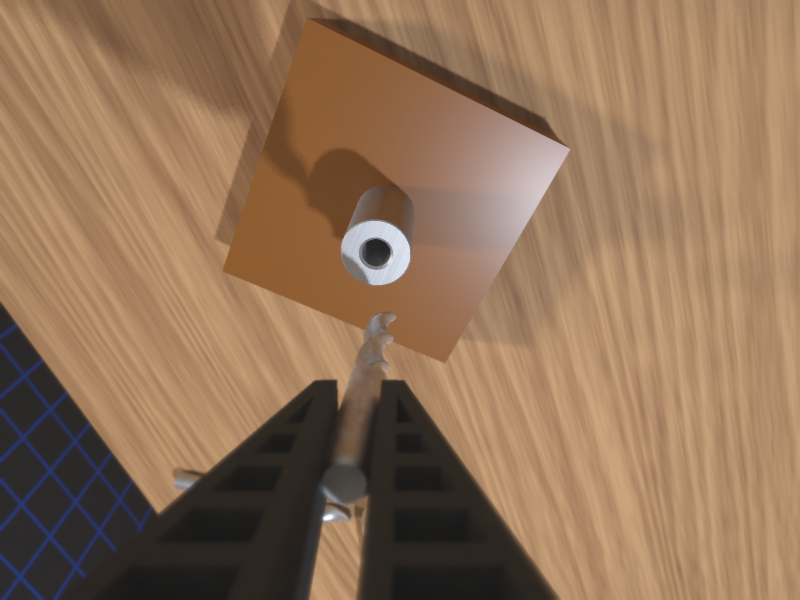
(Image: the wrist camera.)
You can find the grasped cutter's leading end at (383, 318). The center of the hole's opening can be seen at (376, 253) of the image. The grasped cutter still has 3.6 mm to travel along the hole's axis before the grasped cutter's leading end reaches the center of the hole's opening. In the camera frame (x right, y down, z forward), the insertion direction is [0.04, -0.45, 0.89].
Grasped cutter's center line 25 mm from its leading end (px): (377, 342)
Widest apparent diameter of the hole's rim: 29 px
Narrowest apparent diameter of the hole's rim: 27 px
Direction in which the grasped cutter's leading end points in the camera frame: [0.03, -0.25, 0.97]
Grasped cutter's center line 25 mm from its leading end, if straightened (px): (376, 358)
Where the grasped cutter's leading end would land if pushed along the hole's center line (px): (383, 313)

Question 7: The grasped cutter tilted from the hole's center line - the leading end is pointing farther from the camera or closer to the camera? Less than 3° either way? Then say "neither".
Farther

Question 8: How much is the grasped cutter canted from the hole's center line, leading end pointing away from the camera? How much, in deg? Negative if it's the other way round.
12

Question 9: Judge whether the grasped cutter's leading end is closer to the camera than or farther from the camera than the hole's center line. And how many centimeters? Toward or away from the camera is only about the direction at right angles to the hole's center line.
2.0 cm farther

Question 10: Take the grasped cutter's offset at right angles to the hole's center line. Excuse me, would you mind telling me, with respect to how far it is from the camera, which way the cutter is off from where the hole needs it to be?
Too far from the camera
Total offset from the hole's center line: 2.1 cm
